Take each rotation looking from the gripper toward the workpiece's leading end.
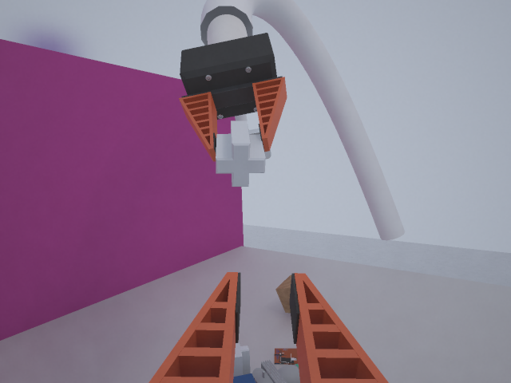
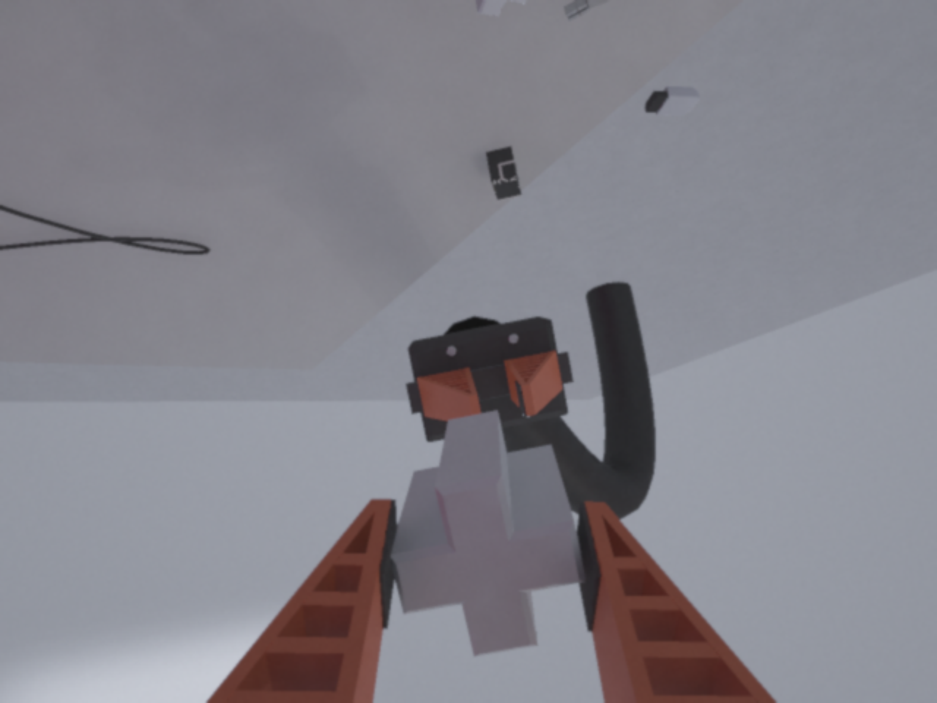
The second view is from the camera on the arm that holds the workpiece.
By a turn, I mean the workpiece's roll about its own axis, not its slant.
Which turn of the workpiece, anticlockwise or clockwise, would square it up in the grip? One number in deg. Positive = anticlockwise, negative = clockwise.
-13

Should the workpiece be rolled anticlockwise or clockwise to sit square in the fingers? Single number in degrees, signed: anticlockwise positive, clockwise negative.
-13
